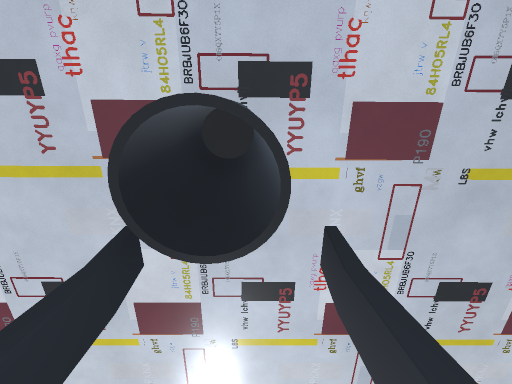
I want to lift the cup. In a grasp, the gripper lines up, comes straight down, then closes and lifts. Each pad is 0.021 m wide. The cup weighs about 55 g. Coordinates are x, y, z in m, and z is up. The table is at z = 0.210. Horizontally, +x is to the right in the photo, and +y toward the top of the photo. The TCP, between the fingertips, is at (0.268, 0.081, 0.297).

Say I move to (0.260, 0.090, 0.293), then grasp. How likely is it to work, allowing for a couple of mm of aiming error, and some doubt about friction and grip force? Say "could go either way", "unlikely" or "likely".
unlikely

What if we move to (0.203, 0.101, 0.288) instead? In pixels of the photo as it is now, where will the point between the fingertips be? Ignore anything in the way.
(87, 197)

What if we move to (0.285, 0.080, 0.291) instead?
(270, 240)

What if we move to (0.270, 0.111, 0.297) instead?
(235, 184)

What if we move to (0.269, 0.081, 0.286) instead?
(235, 233)

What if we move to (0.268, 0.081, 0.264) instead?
(236, 213)

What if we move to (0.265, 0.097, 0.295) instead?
(225, 213)

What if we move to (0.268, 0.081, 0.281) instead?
(234, 228)

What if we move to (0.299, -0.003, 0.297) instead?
(292, 372)
